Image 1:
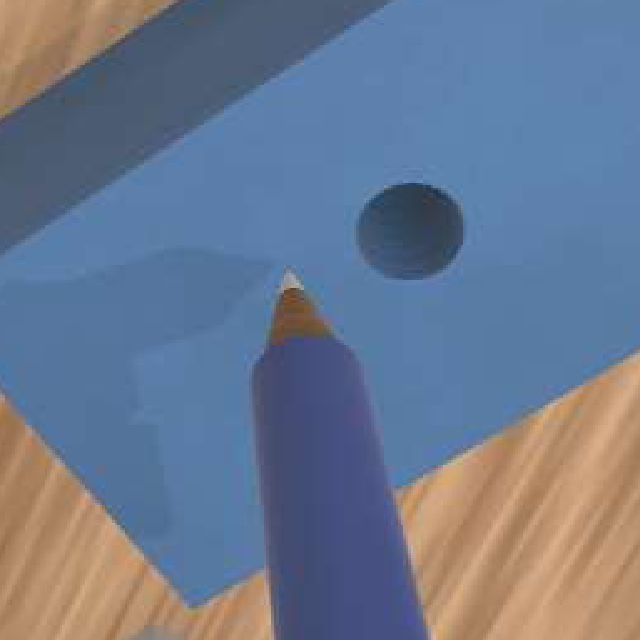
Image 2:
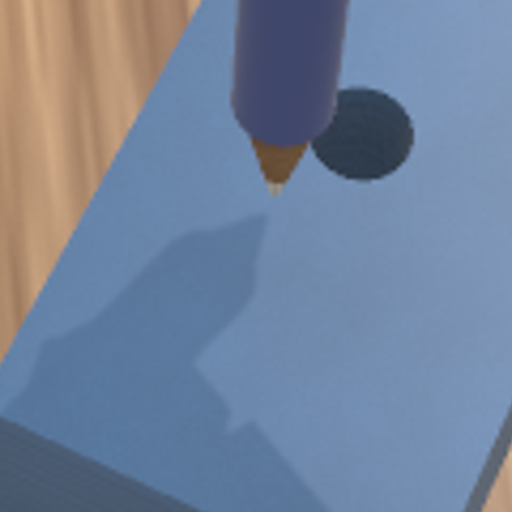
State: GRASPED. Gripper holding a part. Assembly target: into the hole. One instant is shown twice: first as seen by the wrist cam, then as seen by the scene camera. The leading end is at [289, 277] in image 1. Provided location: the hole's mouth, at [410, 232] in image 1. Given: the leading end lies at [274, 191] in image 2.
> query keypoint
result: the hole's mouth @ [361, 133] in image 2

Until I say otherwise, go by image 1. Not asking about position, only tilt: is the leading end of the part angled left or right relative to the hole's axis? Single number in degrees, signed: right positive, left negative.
-1
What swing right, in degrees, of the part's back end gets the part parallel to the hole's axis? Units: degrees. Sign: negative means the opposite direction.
-1
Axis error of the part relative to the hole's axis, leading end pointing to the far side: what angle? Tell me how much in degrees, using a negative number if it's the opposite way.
2
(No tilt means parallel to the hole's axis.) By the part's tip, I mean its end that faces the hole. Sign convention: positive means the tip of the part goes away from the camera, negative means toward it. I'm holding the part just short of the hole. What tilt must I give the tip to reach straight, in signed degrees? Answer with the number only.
-2
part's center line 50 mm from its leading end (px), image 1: [332, 526]
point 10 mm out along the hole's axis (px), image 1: [422, 270]
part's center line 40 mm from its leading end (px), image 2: [289, 44]
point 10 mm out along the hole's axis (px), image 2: [366, 100]
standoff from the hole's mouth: 0.46 cm
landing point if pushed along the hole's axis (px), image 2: [273, 206]
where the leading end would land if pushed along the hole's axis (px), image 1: [286, 259]
